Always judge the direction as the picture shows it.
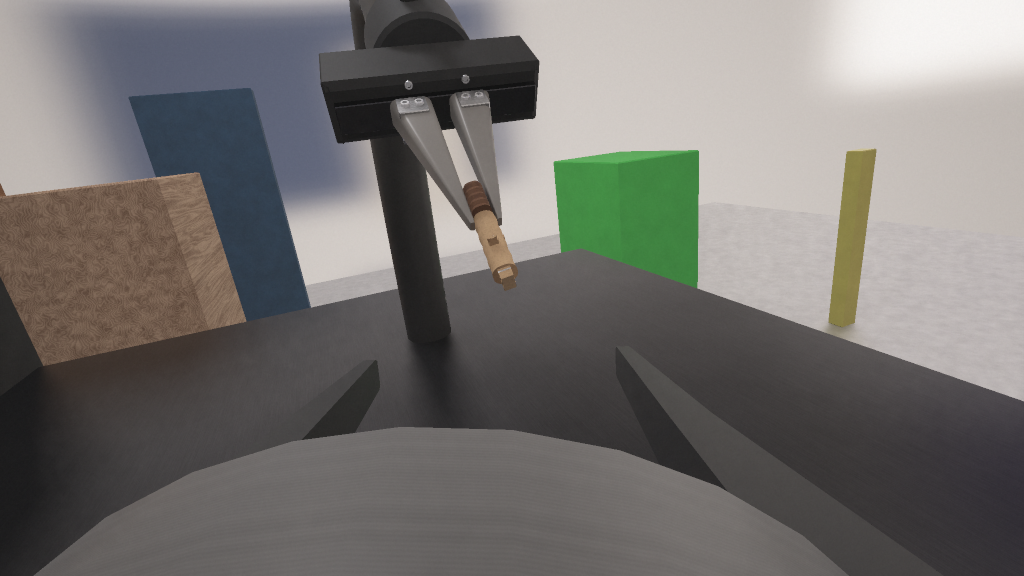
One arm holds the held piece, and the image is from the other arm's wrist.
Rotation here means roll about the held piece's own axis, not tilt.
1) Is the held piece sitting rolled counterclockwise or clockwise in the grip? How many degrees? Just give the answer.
Counterclockwise, 12.5 degrees
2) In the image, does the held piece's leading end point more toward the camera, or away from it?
Toward
